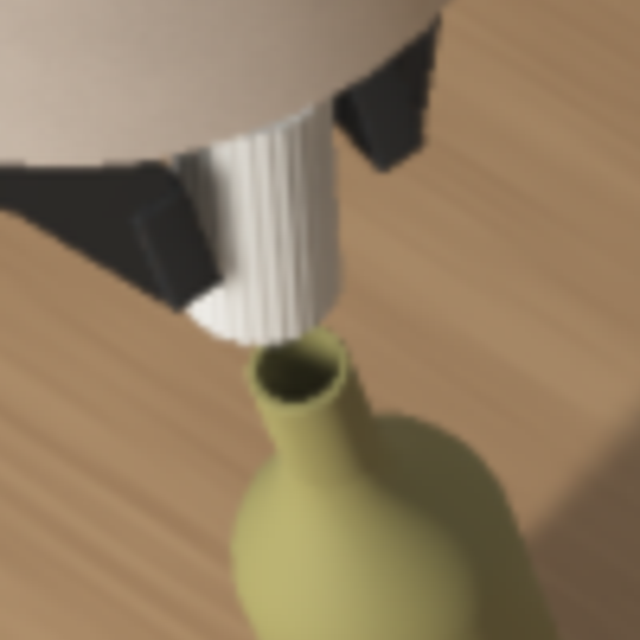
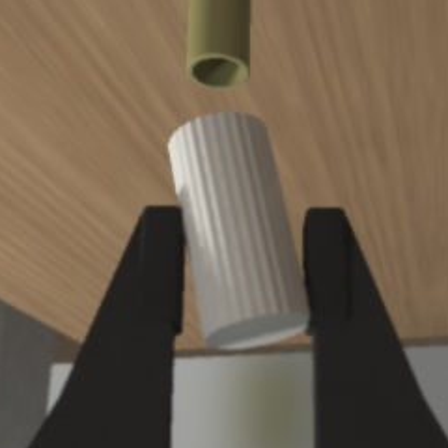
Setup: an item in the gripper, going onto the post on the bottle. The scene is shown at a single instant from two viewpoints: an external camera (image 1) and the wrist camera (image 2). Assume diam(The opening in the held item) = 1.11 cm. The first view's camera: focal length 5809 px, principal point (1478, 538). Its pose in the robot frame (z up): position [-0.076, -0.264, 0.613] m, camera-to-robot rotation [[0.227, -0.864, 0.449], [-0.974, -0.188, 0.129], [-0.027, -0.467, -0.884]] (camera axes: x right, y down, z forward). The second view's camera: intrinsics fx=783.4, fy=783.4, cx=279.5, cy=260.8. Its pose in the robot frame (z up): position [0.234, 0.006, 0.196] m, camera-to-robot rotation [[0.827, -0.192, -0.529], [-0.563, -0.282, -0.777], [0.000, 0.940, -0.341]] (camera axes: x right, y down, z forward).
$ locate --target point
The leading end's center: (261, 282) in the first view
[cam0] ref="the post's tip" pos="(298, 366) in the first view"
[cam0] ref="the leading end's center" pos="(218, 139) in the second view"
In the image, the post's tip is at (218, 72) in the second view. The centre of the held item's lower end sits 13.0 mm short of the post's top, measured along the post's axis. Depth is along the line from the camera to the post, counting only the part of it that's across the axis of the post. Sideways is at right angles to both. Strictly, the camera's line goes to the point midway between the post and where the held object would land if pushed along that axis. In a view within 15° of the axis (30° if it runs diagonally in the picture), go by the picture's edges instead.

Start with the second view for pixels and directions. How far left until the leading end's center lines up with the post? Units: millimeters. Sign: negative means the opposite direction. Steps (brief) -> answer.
Leading end at (218, 139), post at (218, 72)
Gap along the axis ≈ 13.0 mm
Pushed straight on, it lands at (220, 65)
Its miss has a component of 2.3 px right
Scale that way ≈ 6.39 px/mm
Offset = 2.3 / 6.39 = 0.4 mm
So: 0.4
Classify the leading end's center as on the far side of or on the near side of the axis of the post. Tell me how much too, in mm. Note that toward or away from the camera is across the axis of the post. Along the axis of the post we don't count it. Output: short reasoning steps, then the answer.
The second view: leading end at (218, 139), post at (218, 72)
The first view: leading end at (261, 282), post at (298, 366)
Let g be the gap along the axis, d the offset away from the second view's camera, and s the offset to the right in the second view
s ≈ 0.4 mm
In the second view it looks 9.7 mm out along the axis: 0.84 g + 0.55 d = 9.7
In the first view it looks 8.7 mm out along the axis: 0.53 g - 0.83 d + 0.19 s = 8.7
Solving: g = 12.9 mm, d = -2.1 mm
So: Near side, 2.1 mm
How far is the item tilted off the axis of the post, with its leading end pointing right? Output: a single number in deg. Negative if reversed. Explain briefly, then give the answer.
Leading end at (218, 139)
30 mm back along its center line: (257, 328)
If it were straight, that would be at (212, 333)
The difference has a component of 44.8 px right
At about 7.3 px/mm, that's 44.8 / 7.3 = 6.1 mm
Its back end leans asin(6.1 / 30) = 12° that way, so its leading end points left
So: -12
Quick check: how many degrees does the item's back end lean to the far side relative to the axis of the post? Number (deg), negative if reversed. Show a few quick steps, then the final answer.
If it were straight, the item would be seen about 61° from end-on
It's seen about 60° from end-on
Its back end leans 61 - 60 = 1° to the near side, so its leading end points to the far side
So: -1
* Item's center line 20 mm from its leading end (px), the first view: (251, 147)
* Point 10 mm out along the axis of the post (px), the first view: (276, 315)
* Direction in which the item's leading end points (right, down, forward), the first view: [-0.12, 0.59, 0.80]
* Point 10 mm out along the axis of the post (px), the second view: (216, 128)
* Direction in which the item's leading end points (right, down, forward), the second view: [-0.21, -0.92, 0.34]
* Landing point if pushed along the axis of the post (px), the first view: (289, 350)
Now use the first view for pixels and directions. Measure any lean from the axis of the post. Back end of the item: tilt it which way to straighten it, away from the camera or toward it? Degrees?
Toward the camera, 4°
